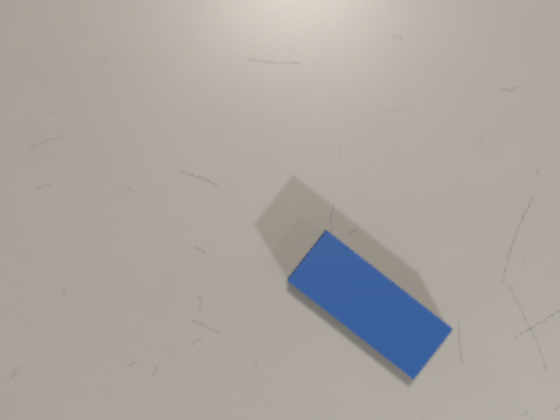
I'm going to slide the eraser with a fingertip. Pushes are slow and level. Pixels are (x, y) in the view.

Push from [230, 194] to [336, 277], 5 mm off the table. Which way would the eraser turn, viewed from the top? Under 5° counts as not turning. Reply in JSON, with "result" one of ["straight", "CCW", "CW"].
{"result": "straight"}
